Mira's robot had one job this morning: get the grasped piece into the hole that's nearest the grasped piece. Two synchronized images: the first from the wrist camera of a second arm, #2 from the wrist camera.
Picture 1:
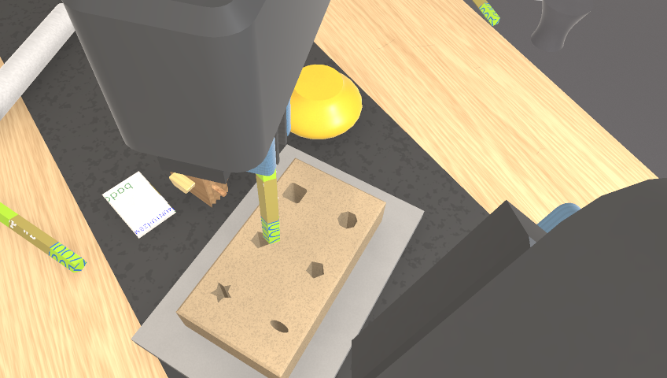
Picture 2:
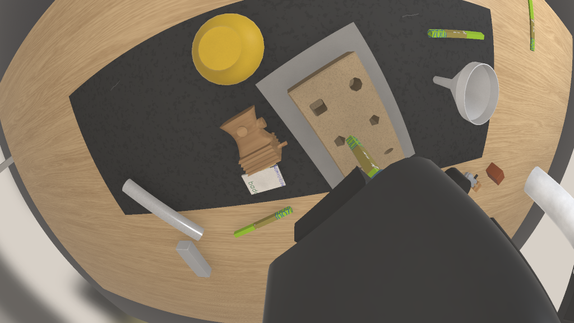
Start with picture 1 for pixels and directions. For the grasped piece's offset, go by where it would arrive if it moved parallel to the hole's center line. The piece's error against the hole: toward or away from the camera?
Toward

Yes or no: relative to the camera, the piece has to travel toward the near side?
No

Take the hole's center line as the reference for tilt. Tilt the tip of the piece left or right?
Right

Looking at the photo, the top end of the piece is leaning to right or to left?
right

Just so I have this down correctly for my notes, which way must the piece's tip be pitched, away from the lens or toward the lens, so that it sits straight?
Away

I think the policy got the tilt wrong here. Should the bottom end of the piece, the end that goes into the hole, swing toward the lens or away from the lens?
away

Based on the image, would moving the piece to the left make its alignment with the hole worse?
No

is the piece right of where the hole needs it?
yes

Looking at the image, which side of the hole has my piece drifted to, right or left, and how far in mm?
Right, 6.4 mm
